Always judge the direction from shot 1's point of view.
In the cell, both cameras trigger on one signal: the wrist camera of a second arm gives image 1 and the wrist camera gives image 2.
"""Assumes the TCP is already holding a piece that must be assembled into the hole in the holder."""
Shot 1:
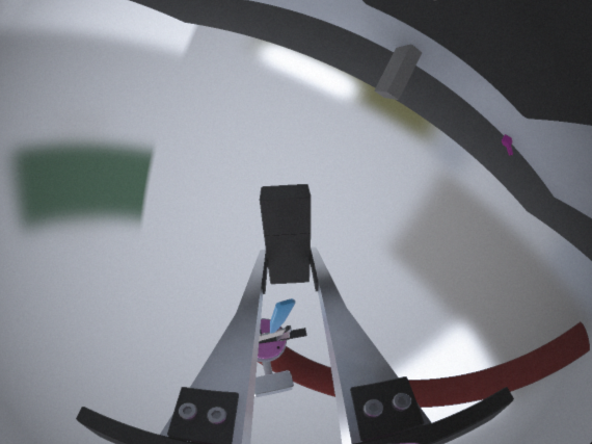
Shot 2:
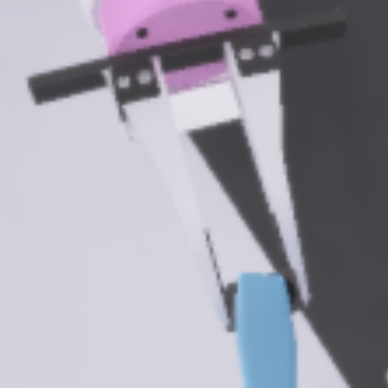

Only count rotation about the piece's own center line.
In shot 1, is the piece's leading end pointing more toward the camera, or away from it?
Toward
